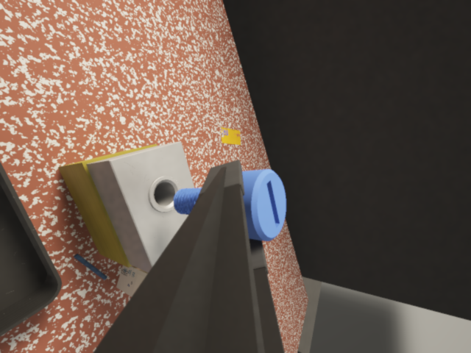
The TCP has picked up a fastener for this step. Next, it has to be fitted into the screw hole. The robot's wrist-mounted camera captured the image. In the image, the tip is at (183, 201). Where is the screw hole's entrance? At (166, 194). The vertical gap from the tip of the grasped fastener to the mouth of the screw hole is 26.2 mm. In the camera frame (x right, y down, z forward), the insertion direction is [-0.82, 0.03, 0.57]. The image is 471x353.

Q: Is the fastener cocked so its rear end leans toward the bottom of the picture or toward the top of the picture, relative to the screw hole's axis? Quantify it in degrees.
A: Up, 1°
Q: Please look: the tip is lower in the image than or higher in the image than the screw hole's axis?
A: Lower
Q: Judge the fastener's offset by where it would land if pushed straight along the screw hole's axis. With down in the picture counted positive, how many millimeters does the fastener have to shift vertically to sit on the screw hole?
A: -4.9 mm
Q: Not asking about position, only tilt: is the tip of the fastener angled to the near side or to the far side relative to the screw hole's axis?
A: Far side
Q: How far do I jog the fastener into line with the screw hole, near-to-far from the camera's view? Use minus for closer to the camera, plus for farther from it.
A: +3.3 mm
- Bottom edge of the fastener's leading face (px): (182, 213)
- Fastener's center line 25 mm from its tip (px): (207, 202)
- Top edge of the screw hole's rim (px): (167, 181)
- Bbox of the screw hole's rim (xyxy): [155, 181, 176, 206]
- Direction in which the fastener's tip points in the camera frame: [-0.80, 0.05, 0.59]
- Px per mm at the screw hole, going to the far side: 1.0
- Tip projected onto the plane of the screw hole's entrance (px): (162, 199)
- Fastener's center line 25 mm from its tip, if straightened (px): (207, 202)
